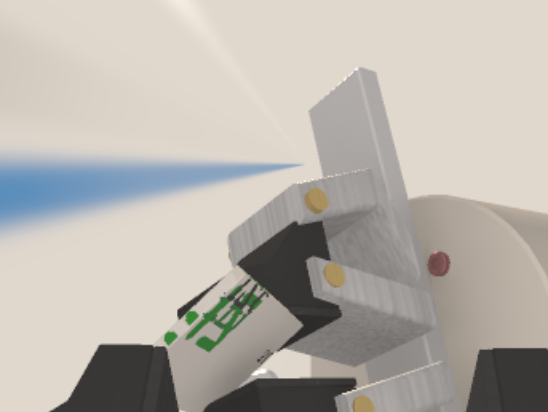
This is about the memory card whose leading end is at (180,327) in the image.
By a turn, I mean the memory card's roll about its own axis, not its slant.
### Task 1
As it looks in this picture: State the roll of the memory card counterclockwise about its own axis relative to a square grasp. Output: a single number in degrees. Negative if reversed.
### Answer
30
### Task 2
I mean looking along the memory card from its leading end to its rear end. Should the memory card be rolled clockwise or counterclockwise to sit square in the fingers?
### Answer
clockwise
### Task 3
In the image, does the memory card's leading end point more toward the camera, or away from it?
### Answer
toward
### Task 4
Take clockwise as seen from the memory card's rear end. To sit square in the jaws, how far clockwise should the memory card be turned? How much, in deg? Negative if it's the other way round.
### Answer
-30
